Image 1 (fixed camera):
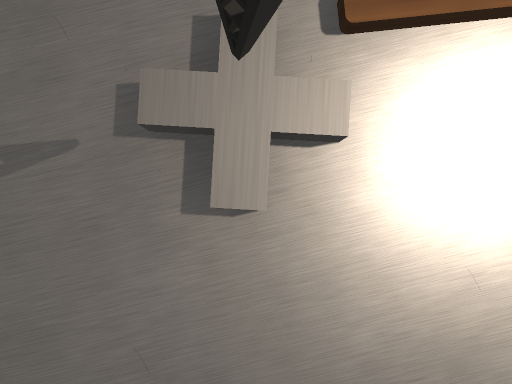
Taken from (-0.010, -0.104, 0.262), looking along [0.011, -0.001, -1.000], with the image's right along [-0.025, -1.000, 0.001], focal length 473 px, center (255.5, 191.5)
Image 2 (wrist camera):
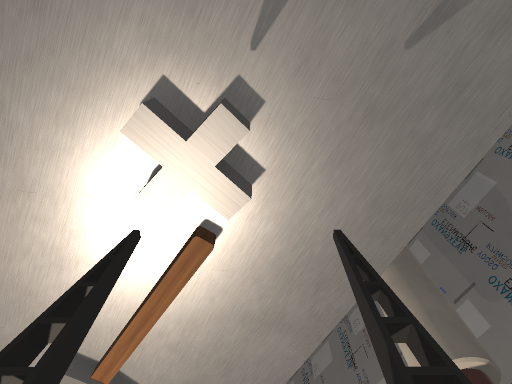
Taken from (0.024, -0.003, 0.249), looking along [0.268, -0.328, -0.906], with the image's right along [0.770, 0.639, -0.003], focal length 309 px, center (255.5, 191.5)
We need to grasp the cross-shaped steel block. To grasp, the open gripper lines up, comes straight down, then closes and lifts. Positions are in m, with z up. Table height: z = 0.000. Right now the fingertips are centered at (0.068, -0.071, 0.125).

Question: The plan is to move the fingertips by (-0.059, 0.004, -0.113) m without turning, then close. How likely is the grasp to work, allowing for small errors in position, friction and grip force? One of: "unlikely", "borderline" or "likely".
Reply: unlikely

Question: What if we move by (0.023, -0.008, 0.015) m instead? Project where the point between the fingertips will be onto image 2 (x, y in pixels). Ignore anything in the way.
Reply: (263, 290)

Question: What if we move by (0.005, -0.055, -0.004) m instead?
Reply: (182, 300)

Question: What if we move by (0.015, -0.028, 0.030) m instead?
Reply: (220, 333)

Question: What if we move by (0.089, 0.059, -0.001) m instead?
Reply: (454, 252)

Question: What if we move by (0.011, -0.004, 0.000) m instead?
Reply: (249, 251)

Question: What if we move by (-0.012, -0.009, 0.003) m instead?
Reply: (204, 236)

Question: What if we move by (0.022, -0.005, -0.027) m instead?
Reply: (264, 234)

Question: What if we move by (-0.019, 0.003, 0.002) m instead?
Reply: (206, 207)
